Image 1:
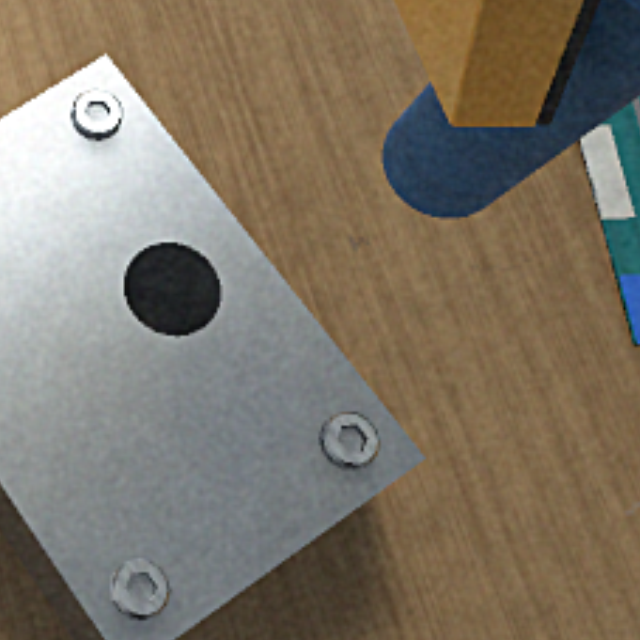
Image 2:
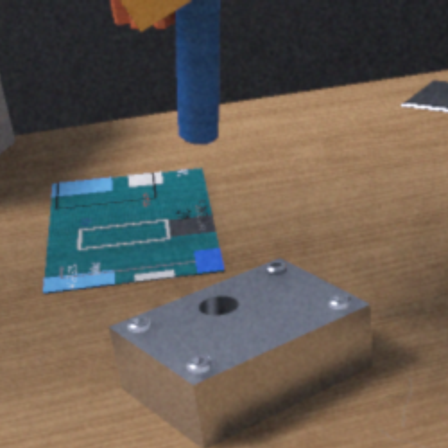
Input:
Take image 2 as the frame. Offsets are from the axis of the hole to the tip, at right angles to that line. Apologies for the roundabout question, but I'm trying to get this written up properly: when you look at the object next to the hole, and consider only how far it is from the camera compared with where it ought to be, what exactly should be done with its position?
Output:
Move it closer to the camera
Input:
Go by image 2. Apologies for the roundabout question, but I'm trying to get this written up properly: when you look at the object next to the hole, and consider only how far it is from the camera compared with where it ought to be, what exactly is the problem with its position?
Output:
It's too far from the camera
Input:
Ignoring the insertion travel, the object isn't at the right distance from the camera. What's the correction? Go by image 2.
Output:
Bring it closer to the camera.
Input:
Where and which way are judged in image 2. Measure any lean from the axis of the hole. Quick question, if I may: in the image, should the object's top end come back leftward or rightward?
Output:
It should come back 7° leftward.
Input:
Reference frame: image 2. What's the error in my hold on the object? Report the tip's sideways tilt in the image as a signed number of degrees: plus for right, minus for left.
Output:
-7°
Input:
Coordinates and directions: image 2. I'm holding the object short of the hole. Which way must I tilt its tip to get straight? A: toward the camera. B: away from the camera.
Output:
A
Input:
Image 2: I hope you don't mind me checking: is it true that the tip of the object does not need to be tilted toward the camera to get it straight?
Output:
No
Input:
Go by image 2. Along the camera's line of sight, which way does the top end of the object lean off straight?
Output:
Toward the camera
